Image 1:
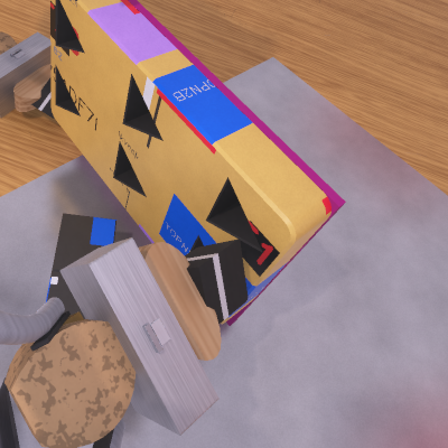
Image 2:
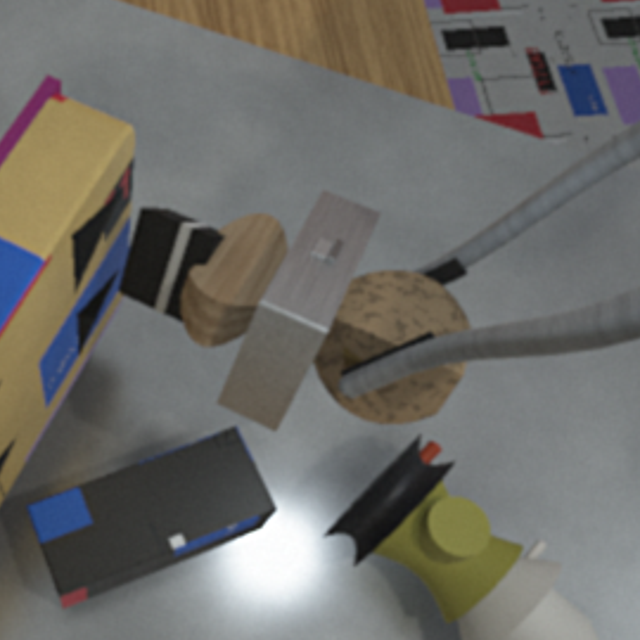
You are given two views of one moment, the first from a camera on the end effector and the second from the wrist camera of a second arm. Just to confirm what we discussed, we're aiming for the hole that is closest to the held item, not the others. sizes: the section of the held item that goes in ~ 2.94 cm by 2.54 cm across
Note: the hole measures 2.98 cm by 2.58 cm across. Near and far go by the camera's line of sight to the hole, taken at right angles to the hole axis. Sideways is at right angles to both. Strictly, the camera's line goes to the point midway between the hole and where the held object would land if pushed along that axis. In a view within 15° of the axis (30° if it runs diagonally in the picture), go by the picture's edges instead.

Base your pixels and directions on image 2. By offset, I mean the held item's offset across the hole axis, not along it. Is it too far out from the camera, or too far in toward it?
Too far out from the camera, 13 mm.
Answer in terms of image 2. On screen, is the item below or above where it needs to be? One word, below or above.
above
